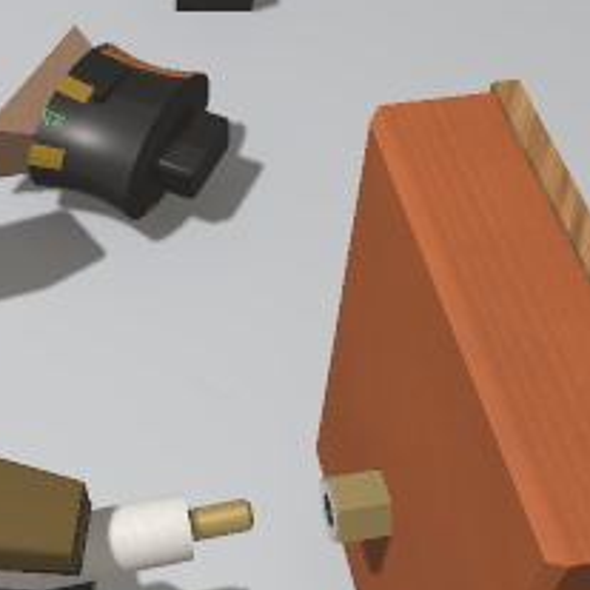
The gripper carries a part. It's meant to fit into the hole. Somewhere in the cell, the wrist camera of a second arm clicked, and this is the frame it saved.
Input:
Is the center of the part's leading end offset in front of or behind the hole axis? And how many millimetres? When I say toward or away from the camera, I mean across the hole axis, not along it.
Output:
Can't tell exactly from this view: probably between 12.0 mm in front and 0.0 mm. A closer look or another angle would help.

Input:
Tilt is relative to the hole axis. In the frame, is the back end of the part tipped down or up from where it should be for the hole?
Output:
down

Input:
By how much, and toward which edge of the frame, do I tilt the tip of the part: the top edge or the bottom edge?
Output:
2° toward the bottom edge

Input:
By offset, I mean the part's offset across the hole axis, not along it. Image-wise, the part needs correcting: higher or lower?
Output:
Lower
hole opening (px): [328, 510]
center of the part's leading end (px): [251, 513]
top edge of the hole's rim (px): [325, 493]
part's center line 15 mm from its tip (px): [163, 531]
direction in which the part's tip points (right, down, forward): [0.97, -0.17, 0.15]
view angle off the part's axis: 82°
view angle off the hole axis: 79°
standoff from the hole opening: 14.3 mm
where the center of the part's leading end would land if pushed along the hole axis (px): [333, 499]
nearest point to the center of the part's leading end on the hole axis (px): [248, 524]
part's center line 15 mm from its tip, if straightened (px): [163, 528]
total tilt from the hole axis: 2°
